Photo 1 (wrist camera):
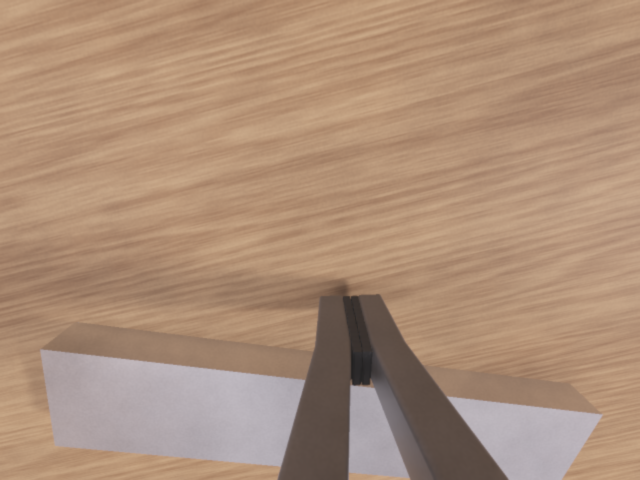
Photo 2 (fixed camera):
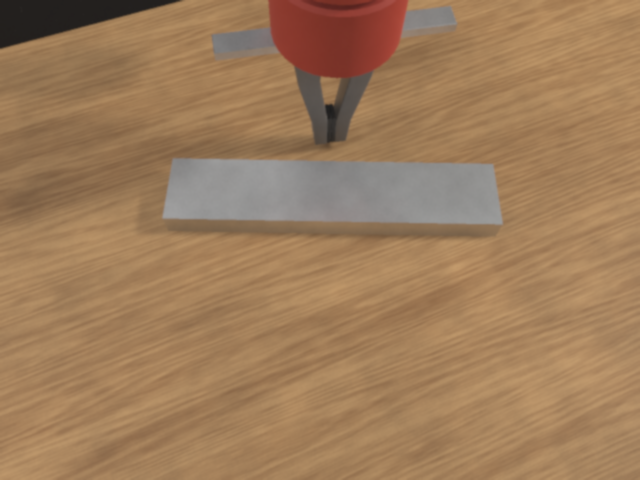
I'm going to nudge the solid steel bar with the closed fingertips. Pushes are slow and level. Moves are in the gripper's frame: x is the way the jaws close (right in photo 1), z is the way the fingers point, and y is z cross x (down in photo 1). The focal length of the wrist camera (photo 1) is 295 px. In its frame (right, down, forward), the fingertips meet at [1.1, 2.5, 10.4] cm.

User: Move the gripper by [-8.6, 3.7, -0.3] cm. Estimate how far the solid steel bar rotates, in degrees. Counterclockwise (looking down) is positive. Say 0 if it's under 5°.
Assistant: 15
